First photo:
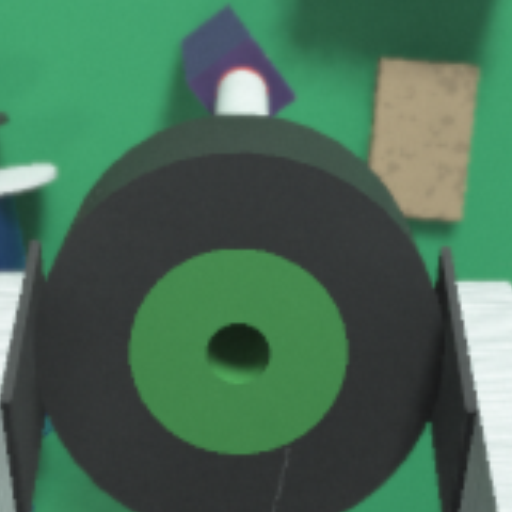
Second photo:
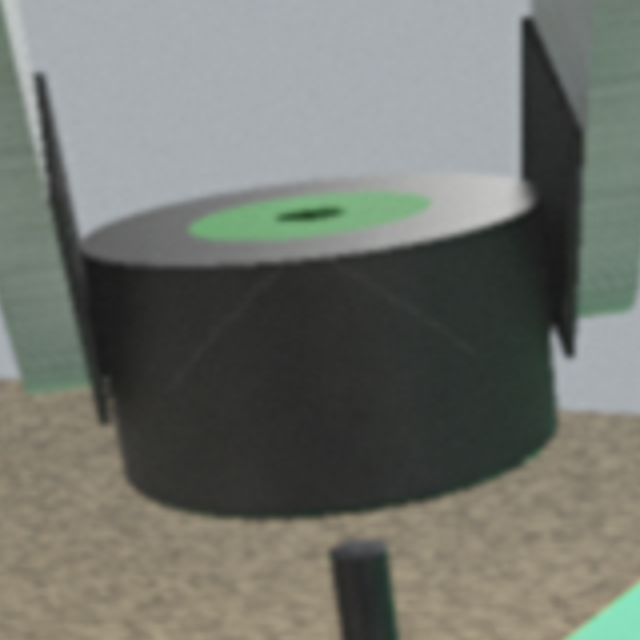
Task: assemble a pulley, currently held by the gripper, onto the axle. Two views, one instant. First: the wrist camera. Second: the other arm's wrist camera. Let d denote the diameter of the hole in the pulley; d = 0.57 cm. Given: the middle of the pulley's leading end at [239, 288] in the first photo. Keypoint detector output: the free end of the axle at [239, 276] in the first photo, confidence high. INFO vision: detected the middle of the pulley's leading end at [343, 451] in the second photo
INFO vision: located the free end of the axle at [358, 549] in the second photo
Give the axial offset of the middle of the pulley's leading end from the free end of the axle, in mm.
8.0 mm

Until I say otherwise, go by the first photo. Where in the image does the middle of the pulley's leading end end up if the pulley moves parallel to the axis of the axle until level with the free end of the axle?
[239, 265]

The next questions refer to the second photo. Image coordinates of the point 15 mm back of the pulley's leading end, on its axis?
[318, 265]

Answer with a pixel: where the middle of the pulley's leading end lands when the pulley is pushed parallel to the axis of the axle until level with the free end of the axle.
[356, 544]

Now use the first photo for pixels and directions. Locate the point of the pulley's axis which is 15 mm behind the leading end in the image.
[238, 338]

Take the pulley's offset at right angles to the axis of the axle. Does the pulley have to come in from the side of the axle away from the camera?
No

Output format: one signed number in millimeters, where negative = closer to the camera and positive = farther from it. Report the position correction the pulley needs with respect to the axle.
1.3

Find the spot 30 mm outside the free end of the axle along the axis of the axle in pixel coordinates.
[237, 379]

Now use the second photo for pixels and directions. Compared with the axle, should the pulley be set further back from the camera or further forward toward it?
Further forward

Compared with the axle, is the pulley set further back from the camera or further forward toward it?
Further back
